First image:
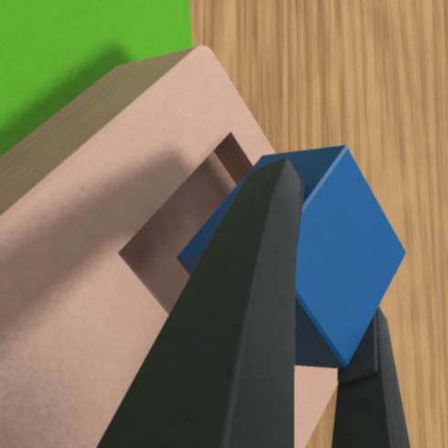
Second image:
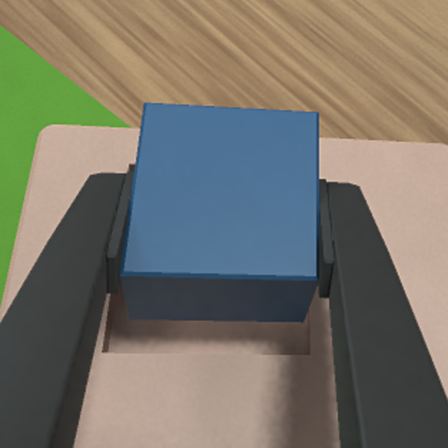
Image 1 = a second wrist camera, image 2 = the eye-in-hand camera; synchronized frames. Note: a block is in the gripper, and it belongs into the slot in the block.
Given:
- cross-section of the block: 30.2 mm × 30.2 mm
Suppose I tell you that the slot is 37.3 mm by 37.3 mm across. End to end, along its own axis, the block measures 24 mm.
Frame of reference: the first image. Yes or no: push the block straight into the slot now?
Yes. It's lined up and straight, so slide it straight in.
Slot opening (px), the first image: (227, 252)
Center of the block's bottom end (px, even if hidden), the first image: (258, 256)
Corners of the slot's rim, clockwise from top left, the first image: (230, 131), (308, 251), (223, 380), (117, 253)
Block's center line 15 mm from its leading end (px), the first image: (313, 254)
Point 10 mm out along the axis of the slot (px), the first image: (261, 250)
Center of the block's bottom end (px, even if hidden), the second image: (223, 239)
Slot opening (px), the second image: (215, 254)
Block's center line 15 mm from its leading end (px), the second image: (226, 207)
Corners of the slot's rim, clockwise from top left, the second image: (129, 163), (311, 171), (310, 355), (101, 353)
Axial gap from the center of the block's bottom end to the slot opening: 8.1 mm
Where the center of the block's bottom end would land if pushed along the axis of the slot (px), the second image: (222, 255)
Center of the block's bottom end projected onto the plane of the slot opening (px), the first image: (230, 257)
